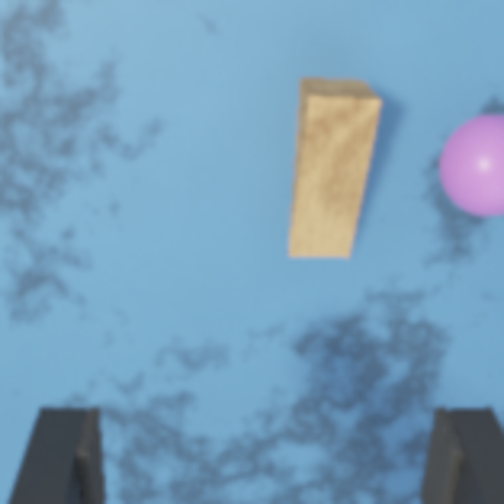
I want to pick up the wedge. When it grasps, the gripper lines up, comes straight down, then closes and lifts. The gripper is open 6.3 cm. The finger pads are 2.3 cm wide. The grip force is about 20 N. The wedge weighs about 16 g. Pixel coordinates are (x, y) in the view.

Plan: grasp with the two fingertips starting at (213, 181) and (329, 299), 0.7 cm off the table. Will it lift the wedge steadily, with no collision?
No.
